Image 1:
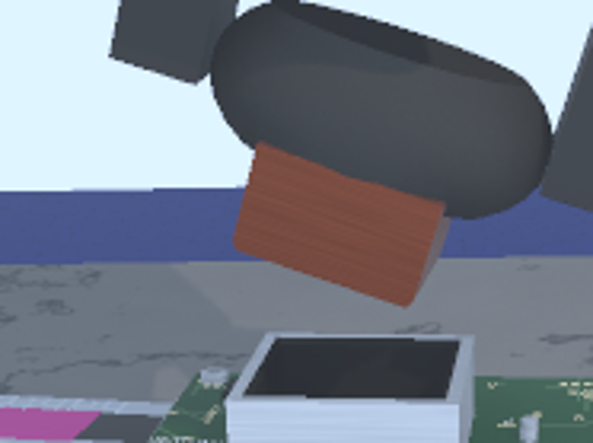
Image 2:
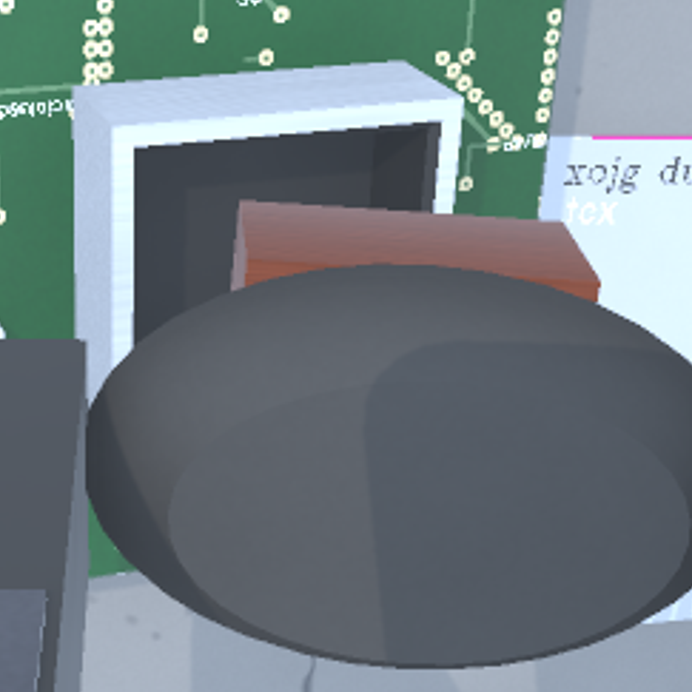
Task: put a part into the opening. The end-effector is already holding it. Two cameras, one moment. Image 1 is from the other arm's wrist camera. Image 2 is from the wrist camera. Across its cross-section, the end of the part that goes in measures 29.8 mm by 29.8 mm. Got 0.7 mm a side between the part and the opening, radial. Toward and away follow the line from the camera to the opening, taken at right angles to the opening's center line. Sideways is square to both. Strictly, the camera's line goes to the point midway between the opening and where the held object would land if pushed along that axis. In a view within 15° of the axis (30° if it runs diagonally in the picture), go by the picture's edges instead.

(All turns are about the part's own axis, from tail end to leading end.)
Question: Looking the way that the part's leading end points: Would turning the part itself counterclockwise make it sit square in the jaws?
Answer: yes

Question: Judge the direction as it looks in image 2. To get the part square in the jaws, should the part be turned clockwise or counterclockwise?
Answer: counterclockwise

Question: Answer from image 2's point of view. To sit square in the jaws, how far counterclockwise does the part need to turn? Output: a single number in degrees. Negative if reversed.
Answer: 3
